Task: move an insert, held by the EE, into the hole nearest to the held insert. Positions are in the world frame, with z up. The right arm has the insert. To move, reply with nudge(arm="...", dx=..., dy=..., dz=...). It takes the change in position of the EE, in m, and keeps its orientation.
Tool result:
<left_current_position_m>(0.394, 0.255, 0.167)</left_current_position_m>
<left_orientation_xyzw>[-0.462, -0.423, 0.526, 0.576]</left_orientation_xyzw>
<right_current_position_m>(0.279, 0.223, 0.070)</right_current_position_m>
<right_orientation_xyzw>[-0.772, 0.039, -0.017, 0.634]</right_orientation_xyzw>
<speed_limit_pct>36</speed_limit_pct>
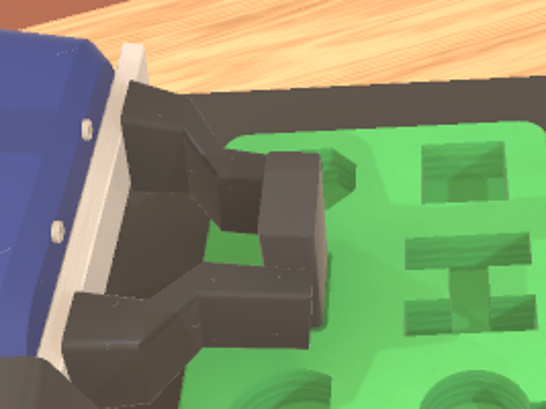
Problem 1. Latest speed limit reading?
36%

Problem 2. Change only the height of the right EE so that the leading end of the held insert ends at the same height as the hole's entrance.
nudge(arm="right", dx=0.000, dy=0.000, dz=-0.002)

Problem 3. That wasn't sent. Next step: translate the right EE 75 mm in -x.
nudge(arm="right", dx=-0.075, dy=0.000, dz=0.000)
